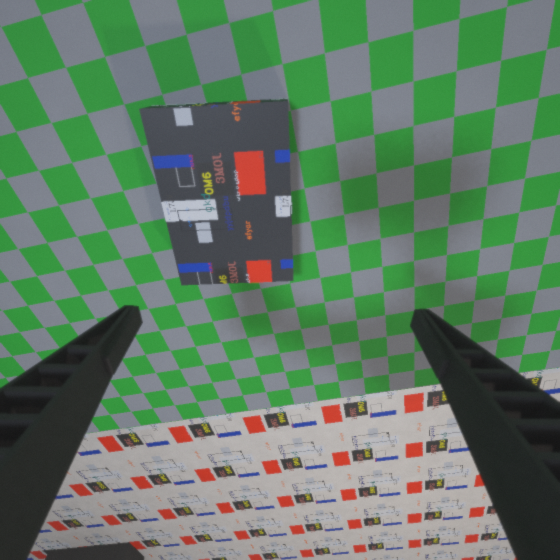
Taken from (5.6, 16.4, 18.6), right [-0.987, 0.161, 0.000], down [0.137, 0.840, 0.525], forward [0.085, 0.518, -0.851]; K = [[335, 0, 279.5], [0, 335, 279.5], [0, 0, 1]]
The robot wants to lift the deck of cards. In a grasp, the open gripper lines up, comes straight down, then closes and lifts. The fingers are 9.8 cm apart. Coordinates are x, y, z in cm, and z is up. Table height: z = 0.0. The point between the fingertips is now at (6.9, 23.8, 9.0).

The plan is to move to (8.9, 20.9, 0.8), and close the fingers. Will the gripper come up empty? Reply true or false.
false
